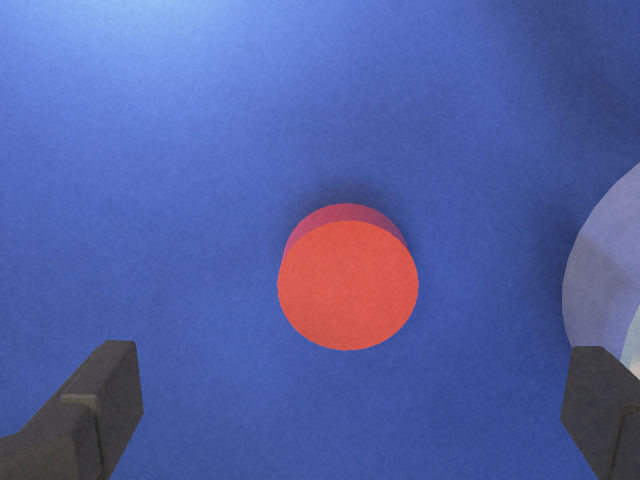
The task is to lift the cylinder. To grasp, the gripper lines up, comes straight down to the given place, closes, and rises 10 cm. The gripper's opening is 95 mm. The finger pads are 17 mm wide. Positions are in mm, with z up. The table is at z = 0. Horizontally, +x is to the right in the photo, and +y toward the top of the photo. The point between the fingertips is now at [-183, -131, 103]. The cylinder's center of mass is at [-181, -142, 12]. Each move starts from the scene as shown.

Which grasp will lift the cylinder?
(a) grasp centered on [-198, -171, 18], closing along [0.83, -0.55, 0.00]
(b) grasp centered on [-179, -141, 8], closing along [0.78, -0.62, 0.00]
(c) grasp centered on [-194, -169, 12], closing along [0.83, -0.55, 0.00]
(b)

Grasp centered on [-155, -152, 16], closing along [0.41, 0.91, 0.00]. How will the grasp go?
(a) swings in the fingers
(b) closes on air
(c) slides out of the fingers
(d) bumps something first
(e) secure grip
c

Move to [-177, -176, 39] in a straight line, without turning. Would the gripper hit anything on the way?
No.

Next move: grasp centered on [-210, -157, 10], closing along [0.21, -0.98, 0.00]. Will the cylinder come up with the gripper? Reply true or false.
false

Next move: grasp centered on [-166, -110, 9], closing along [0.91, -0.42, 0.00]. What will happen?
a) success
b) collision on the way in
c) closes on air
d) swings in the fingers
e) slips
b

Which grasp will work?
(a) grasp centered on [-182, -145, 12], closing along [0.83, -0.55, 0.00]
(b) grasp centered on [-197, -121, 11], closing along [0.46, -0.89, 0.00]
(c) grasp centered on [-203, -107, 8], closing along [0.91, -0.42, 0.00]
(a)
